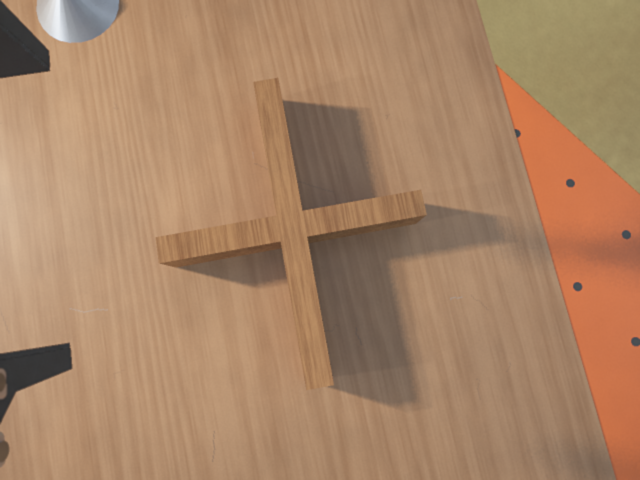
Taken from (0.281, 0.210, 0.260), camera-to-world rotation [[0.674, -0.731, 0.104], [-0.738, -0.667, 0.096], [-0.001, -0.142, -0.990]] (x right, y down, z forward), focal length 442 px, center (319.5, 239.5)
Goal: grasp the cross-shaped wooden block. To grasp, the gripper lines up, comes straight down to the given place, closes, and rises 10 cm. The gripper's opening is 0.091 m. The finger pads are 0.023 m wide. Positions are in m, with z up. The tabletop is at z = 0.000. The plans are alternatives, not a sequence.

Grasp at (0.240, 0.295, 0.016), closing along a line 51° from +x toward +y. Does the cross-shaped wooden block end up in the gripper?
Yes

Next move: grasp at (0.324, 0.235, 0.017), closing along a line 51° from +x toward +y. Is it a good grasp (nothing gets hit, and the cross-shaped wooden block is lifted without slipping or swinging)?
Yes

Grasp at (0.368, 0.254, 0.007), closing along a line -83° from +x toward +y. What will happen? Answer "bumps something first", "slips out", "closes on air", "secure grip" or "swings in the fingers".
bumps something first

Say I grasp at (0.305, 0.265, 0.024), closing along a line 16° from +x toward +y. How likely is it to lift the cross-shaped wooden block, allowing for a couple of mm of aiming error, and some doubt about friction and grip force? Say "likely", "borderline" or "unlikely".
likely

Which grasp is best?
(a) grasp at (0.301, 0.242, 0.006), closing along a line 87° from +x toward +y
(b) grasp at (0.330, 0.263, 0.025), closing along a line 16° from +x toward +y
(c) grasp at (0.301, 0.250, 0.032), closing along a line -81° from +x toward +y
(a)

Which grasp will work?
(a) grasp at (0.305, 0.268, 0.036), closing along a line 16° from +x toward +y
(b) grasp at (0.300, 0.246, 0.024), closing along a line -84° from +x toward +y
(b)

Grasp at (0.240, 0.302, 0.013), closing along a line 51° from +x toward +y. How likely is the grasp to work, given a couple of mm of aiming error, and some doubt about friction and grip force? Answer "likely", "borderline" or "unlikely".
borderline
